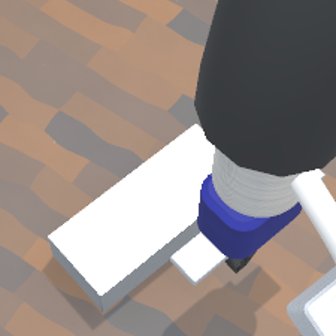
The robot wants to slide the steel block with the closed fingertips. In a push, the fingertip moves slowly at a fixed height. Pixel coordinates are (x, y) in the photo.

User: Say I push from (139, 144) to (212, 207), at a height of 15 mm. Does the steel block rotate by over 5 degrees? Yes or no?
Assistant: Yes
